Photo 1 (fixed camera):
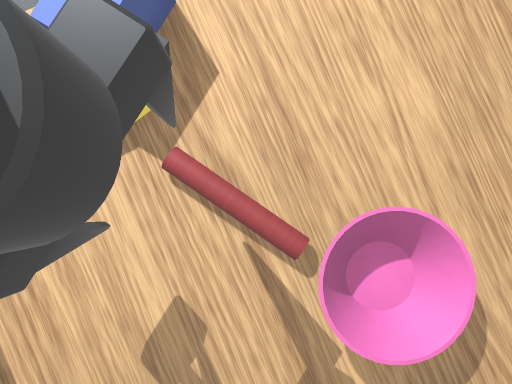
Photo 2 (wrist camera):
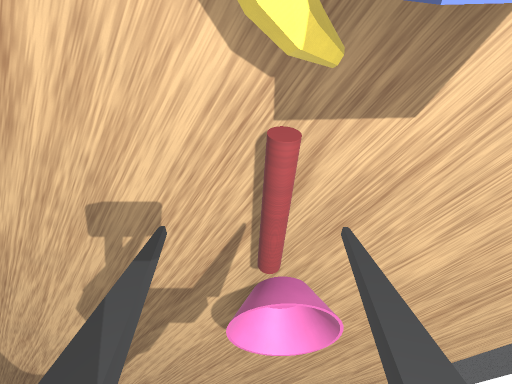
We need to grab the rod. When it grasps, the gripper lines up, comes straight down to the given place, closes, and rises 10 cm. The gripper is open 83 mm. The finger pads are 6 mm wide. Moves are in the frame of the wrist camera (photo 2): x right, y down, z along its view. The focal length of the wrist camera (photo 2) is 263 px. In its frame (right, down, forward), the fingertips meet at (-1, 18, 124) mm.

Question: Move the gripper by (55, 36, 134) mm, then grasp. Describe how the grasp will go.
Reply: A finger hits the rod on the way in.

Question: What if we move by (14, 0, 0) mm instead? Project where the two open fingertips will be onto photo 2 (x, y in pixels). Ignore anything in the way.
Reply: (196, 229) and (371, 230)

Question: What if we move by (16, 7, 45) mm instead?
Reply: (214, 230) and (343, 230)

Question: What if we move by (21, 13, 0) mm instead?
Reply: (210, 258) and (386, 258)

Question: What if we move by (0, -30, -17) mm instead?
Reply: (151, 162) and (355, 163)

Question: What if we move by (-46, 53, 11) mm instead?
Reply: (83, 329) and (245, 329)

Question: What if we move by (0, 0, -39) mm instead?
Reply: (124, 246) and (380, 247)

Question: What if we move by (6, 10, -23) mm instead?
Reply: (160, 264) and (375, 264)

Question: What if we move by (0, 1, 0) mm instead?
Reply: (166, 232) and (341, 232)
